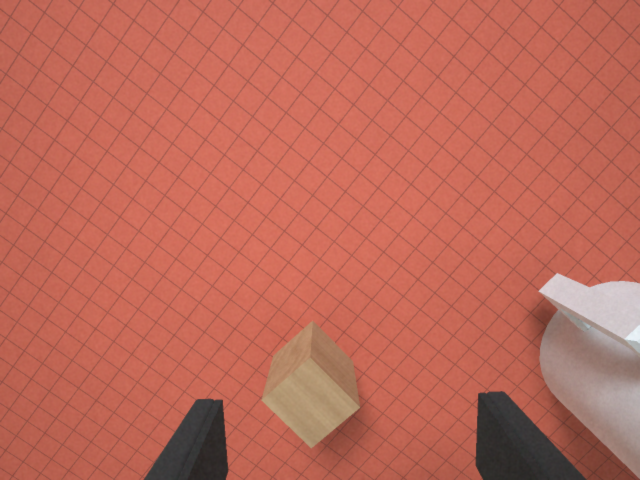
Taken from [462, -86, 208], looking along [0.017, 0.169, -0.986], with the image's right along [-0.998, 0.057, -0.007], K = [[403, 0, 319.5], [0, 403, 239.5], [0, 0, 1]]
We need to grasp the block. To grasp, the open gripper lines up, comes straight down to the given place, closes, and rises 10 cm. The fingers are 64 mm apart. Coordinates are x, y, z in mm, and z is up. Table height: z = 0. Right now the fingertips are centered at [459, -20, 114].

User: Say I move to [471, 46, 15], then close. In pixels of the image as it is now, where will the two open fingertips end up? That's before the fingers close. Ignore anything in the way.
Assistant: [260, 427] and [382, 424]

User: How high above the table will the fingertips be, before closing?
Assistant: 15 mm

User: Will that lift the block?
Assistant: No.

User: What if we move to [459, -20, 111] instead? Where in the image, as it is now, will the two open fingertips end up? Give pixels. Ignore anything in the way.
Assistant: [228, 427] and [471, 421]
